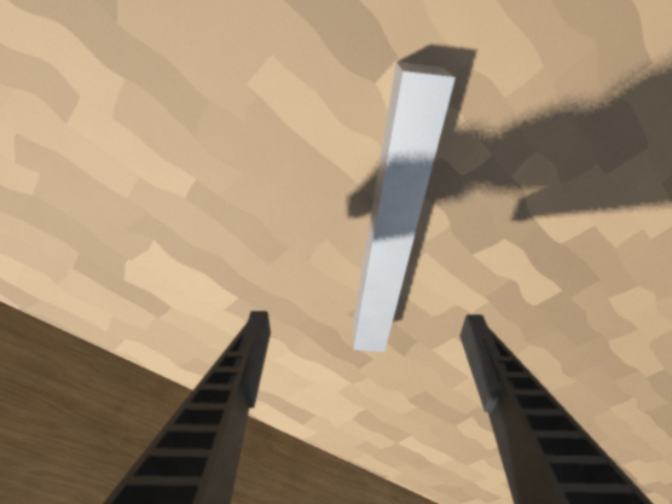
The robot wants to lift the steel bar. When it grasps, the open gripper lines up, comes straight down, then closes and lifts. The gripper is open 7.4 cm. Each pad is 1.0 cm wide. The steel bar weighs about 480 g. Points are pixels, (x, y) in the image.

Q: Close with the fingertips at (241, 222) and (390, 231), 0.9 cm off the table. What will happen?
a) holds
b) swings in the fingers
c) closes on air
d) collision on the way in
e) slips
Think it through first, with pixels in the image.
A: Way in: a finger hits the steel bar at (397, 236).
Answer: d
